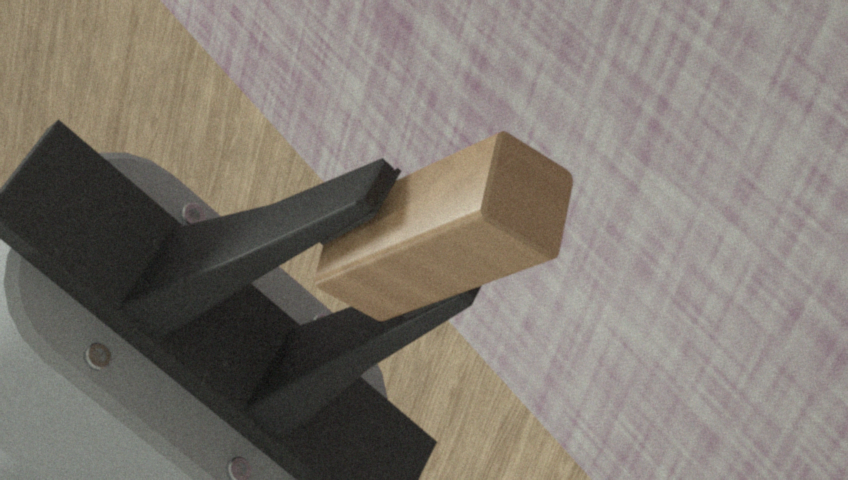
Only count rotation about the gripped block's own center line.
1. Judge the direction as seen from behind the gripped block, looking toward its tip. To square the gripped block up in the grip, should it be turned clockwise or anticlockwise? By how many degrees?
15.6 degrees anticlockwise

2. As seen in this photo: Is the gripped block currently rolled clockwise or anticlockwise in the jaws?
anticlockwise

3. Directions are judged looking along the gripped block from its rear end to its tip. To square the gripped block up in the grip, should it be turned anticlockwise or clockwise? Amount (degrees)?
15.6 degrees anticlockwise

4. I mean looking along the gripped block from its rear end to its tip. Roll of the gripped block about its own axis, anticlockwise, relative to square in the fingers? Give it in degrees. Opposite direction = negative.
-15.6
